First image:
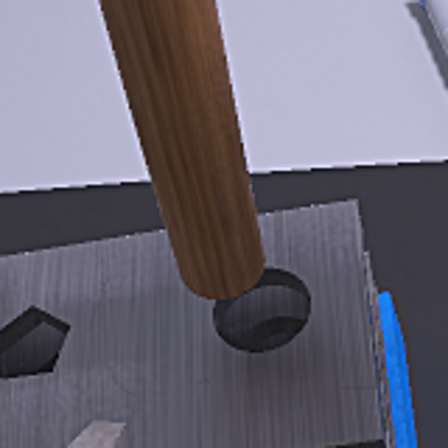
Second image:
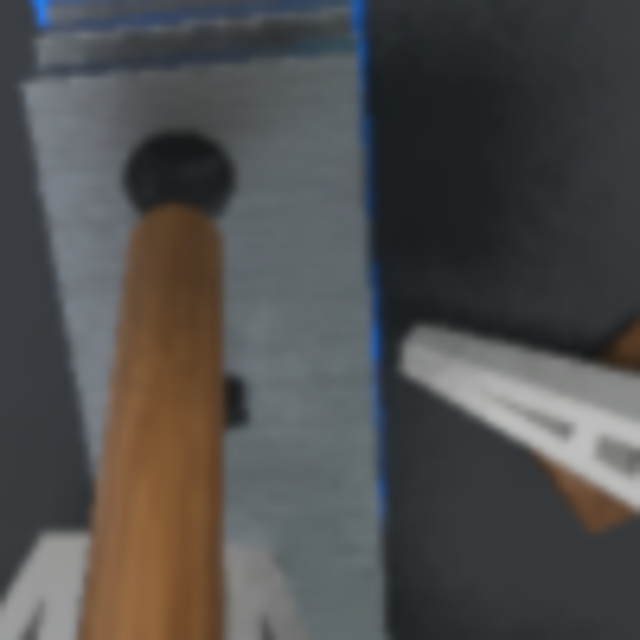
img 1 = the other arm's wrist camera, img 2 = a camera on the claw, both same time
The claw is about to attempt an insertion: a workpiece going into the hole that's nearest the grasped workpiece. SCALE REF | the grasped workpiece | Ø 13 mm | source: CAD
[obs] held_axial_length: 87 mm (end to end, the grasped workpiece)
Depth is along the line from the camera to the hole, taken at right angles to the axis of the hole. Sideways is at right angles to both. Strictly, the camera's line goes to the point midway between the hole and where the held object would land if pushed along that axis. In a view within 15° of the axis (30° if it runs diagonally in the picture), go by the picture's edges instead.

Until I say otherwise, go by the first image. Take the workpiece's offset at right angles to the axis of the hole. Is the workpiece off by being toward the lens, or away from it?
Away from the lens, 1.4 mm.

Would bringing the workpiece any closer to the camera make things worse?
No

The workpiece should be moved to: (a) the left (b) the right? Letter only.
b

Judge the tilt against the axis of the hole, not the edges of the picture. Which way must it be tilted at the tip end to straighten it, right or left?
right

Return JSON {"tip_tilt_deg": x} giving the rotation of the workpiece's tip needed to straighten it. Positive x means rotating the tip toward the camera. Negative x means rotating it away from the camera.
{"tip_tilt_deg": 2}

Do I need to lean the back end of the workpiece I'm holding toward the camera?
No.

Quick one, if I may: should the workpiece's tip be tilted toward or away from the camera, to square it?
Toward
